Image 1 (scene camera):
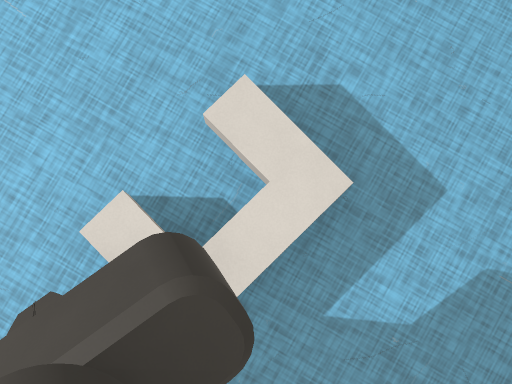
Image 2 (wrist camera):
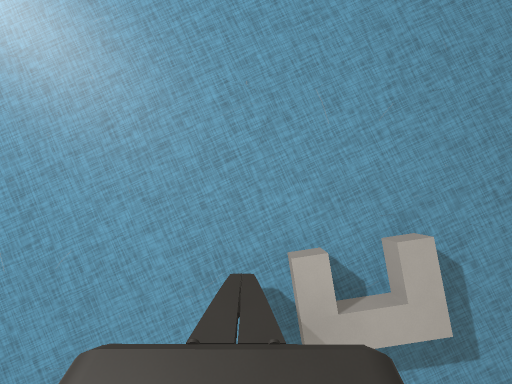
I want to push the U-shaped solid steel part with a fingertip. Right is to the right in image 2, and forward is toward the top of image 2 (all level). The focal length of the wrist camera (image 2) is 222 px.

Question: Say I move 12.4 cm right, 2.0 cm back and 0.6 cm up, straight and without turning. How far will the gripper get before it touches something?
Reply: About 2.4 cm
